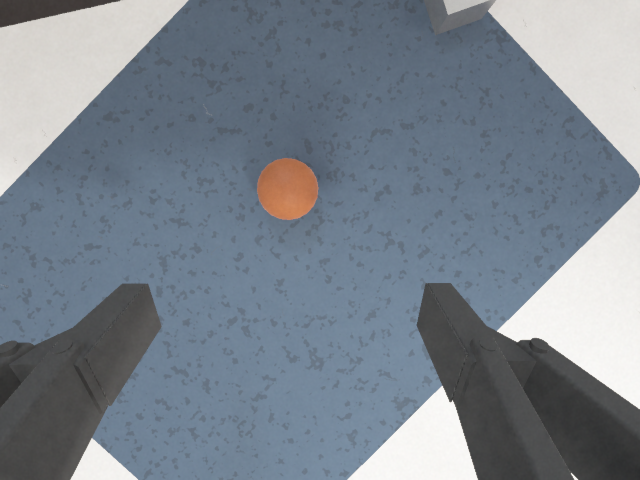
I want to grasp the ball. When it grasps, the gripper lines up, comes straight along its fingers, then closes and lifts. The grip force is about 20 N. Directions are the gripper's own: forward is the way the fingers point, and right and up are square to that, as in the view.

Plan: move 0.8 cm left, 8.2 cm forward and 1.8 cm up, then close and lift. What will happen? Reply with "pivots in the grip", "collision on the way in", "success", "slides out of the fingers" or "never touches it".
slides out of the fingers

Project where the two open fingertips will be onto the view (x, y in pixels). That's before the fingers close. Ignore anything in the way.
(198, 196) and (370, 196)

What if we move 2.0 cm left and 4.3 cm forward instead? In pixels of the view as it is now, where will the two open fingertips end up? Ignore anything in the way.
(155, 252) and (357, 252)

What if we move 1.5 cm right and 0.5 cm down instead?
(195, 315) and (454, 314)
